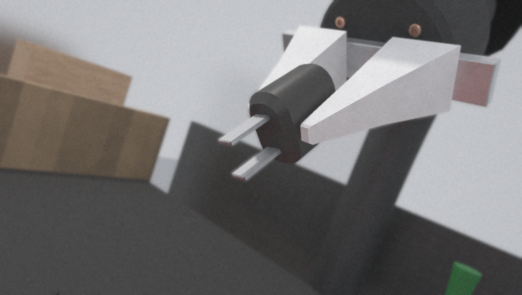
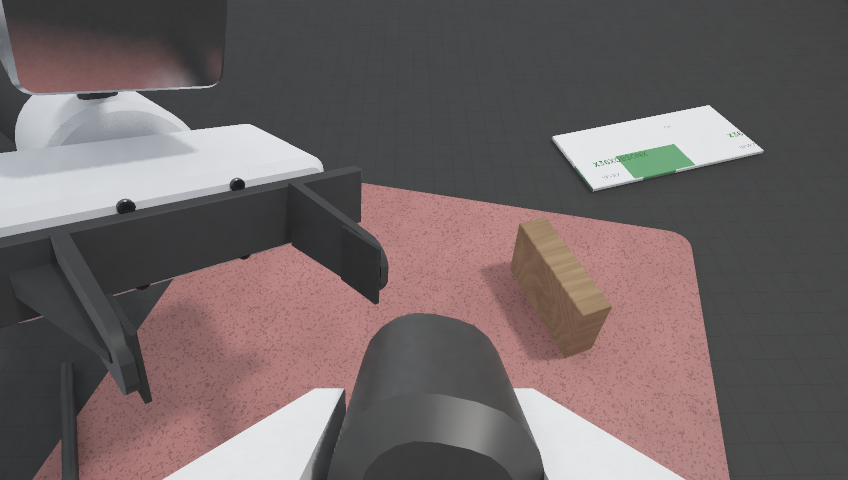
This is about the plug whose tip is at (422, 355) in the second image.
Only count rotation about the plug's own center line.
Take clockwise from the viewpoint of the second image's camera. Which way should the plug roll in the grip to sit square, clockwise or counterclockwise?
counterclockwise
